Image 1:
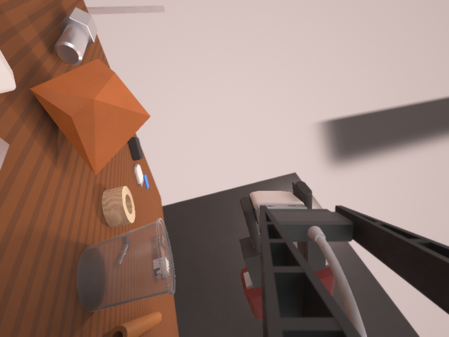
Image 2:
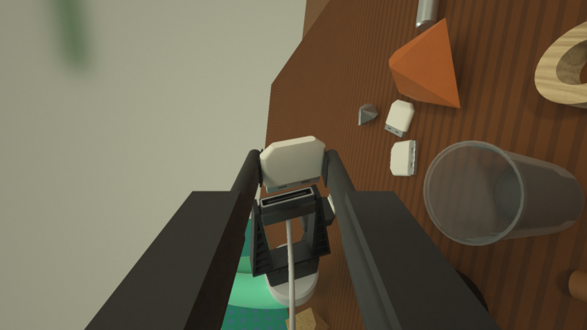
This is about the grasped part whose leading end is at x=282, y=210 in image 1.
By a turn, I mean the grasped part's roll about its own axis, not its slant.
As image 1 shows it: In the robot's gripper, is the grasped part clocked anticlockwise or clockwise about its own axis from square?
Clockwise
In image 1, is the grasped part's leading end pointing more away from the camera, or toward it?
Toward
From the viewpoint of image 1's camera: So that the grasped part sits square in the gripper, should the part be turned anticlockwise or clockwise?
Anticlockwise
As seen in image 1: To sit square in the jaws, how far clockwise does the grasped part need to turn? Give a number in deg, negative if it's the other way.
-16.7
